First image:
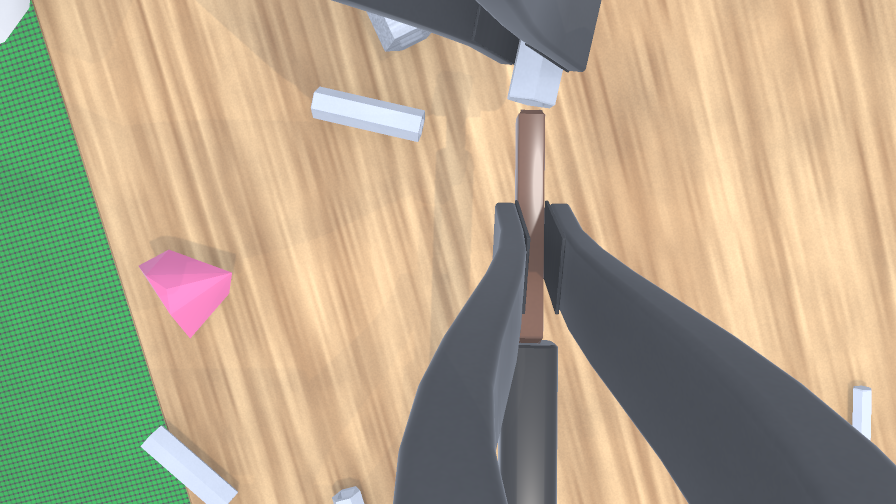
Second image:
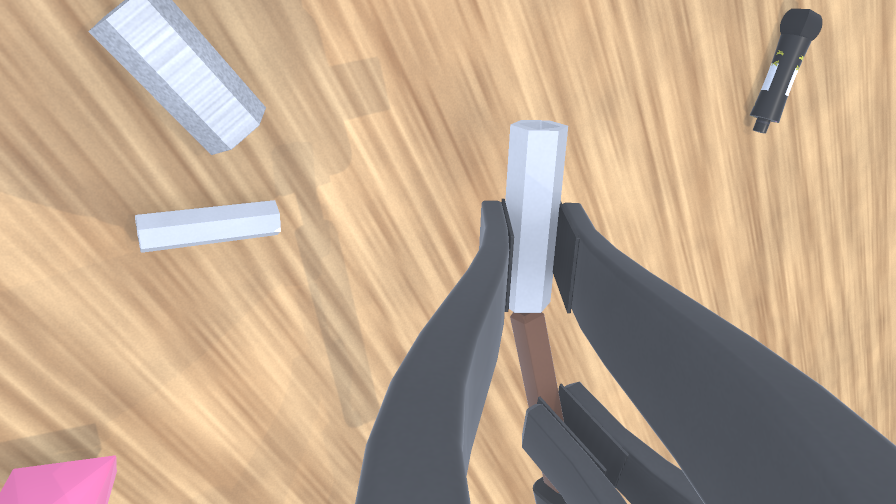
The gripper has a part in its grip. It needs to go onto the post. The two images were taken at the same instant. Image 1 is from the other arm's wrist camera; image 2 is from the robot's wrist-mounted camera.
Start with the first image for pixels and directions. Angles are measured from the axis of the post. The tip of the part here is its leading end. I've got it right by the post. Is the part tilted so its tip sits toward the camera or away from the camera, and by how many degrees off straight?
Tip away from the camera, 7°
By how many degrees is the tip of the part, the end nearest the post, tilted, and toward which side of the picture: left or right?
12° to the left
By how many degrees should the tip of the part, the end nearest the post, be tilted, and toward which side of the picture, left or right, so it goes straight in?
12° to the right
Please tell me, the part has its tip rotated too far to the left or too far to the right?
Too far to the left.
